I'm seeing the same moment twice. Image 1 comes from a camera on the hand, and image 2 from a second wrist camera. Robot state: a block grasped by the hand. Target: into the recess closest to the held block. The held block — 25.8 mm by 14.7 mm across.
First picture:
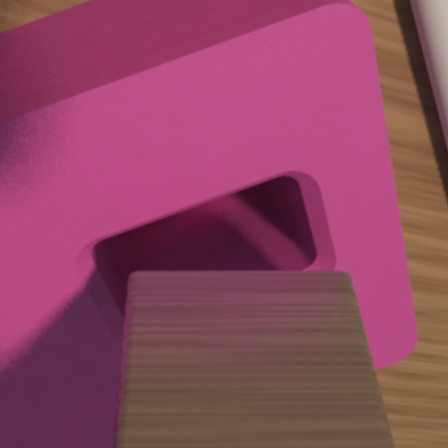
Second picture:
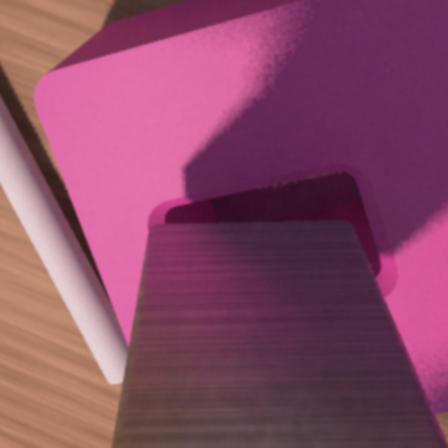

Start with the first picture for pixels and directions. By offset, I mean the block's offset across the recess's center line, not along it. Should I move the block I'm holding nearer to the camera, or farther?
I should move it nearer.

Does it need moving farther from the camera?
No.

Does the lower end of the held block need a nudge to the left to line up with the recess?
Yes

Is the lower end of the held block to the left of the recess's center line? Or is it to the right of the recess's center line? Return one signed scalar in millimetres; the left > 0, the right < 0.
-1

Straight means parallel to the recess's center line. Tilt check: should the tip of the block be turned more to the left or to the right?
left

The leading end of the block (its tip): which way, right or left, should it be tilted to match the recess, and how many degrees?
Left, 11°

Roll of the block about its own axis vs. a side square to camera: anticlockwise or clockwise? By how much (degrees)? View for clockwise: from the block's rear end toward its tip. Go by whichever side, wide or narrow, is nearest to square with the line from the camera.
Clockwise, 5 degrees

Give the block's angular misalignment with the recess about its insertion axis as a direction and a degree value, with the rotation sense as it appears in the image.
clockwise 17 deg

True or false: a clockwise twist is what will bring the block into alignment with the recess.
False

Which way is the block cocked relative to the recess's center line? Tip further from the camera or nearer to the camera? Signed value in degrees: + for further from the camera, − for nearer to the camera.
-1

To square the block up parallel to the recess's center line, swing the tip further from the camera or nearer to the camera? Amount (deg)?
Further, 1 degree
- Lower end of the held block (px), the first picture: (237, 307)
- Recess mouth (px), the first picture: (211, 265)
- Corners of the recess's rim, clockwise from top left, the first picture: (86, 256), (301, 179), (324, 273), (131, 341)
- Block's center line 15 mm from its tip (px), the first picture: (245, 417)
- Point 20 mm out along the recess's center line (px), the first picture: (251, 388)
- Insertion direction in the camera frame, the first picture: [-0.18, -0.55, 0.82]
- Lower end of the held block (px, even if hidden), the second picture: (251, 272)
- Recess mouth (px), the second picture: (269, 250)
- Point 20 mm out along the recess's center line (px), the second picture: (252, 351)
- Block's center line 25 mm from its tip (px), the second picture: (267, 413)
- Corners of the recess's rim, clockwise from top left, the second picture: (156, 216), (352, 174), (387, 286), (194, 319)
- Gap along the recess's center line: 7 mm
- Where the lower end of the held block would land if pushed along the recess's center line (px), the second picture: (257, 242)
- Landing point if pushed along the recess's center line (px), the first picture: (224, 269)
